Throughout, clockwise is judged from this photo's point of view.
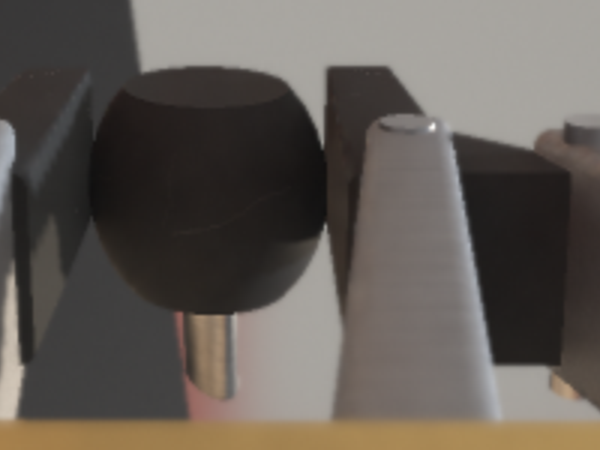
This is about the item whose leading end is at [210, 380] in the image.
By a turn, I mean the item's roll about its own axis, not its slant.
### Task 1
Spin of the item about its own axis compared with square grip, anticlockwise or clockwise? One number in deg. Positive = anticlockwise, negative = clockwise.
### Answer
+24
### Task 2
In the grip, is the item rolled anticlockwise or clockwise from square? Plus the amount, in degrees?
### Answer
Anticlockwise, 24 degrees
